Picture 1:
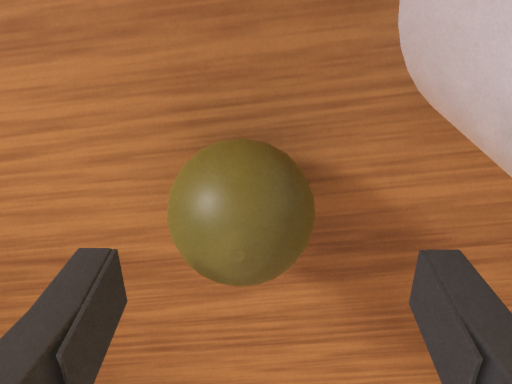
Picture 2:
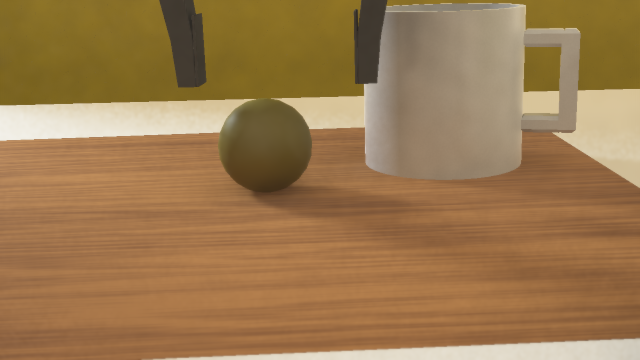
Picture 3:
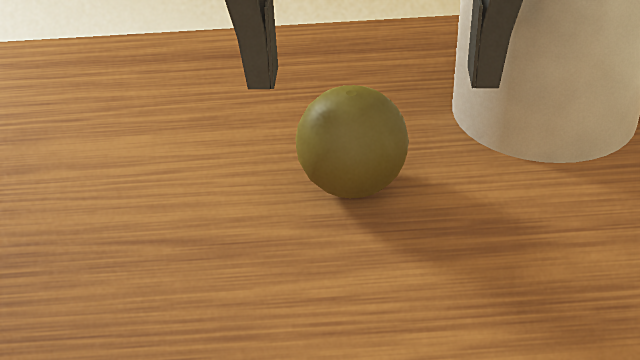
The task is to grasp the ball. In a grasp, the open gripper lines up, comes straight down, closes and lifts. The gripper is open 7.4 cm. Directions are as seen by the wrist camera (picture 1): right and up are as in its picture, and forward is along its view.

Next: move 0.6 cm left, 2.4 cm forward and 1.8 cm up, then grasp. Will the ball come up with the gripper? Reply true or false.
true

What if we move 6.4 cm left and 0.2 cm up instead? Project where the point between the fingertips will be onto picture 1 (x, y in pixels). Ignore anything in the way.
(17, 268)

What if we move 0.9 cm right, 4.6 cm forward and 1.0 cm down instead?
(289, 278)

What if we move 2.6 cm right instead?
(367, 276)

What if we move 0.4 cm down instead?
(266, 292)

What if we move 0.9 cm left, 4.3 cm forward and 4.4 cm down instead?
(237, 378)

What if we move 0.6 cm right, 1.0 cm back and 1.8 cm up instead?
(294, 209)

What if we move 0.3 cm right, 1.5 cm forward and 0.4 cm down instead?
(274, 278)

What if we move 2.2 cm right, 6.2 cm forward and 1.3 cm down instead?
(318, 278)
